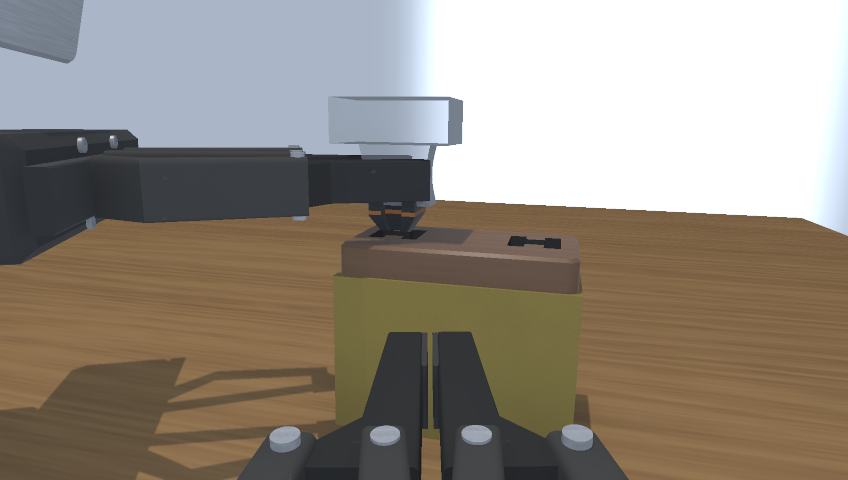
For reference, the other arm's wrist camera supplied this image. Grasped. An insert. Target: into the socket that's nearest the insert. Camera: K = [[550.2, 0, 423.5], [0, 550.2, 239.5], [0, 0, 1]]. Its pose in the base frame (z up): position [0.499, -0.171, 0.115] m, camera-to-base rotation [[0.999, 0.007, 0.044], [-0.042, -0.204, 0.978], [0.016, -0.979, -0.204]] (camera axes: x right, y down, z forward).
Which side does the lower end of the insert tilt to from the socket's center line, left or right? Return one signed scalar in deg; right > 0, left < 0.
0

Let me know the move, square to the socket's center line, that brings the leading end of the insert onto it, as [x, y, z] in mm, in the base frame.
[0.2, -0.1, 0.0]

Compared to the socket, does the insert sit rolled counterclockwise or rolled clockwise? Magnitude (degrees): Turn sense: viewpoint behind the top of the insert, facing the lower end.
0°

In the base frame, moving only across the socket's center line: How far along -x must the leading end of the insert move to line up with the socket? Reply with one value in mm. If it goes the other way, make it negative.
-0.2

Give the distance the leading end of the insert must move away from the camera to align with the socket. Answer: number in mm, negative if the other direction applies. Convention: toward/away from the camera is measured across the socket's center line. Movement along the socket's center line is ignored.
-0.1

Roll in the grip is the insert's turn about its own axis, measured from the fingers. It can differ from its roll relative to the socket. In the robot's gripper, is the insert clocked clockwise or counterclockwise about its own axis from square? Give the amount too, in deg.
clockwise, 28°

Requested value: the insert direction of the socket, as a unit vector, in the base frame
[0.00, 0.00, -1.00]

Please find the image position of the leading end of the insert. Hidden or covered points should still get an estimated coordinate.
[398, 228]

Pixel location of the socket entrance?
[398, 233]

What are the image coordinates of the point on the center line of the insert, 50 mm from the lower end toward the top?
[398, 101]

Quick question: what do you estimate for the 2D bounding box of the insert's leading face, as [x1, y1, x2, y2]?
[380, 225, 414, 232]

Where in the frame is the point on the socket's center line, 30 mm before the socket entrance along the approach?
[399, 158]

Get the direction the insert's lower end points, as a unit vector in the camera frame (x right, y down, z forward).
[-0.01, 0.98, 0.20]

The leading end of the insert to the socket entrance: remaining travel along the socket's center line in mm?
1.9 mm

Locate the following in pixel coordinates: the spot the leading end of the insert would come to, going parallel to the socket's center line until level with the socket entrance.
[397, 233]
